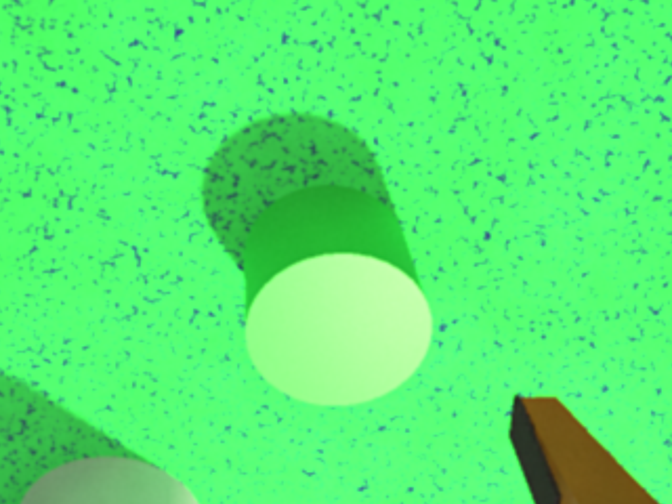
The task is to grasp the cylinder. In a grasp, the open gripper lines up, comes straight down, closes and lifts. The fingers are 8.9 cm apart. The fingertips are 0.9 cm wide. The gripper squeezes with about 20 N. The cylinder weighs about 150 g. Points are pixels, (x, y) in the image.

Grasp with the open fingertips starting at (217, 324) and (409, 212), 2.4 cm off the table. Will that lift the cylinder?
Yes
